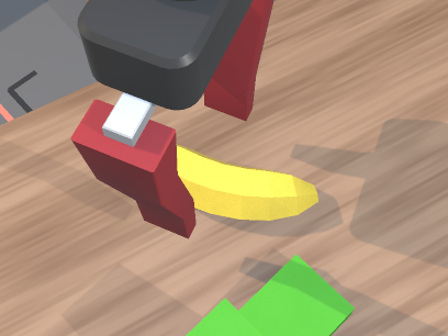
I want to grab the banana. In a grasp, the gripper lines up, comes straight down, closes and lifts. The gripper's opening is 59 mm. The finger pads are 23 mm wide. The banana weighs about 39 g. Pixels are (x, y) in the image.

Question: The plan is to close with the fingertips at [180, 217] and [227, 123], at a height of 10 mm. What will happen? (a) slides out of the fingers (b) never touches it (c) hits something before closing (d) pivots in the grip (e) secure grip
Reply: e
